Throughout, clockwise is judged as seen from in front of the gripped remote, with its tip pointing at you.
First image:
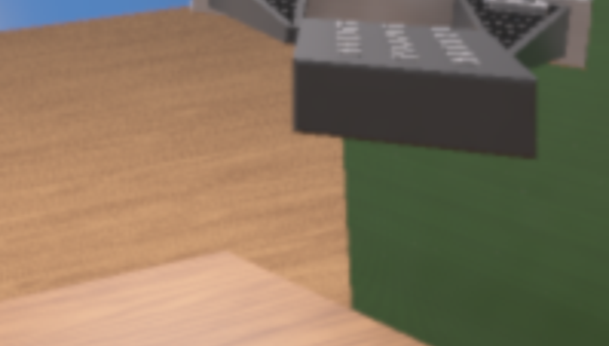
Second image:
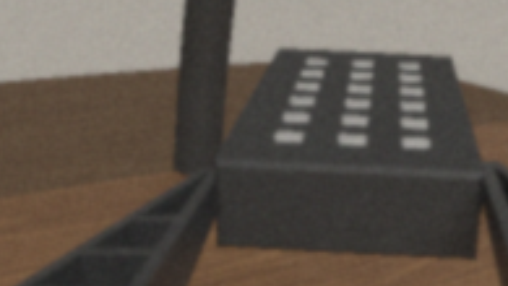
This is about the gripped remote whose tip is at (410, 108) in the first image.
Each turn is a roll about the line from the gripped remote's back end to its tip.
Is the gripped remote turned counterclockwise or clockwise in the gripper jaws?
counterclockwise
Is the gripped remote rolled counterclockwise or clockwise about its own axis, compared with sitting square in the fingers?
counterclockwise
